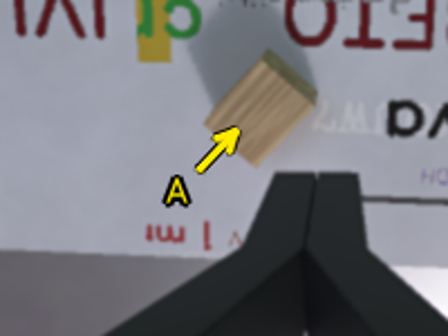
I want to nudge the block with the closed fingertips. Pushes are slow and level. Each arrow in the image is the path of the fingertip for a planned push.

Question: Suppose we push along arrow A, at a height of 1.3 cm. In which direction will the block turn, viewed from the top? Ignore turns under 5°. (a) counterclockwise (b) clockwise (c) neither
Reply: c
